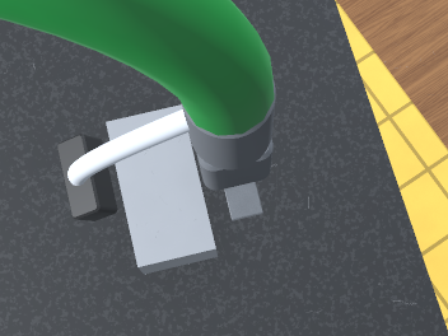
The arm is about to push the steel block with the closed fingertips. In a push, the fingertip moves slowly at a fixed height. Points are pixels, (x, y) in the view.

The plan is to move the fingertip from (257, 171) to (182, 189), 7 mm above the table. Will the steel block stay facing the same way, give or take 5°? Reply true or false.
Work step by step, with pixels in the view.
In the view, it goes mostly left.
The center of mass is at (162, 190). Projected to the push's height, it's at (164, 194).
The push's line passes through the center of mass.
Pushing left, through the center of mass, slides it with almost no turn.
Answer: true
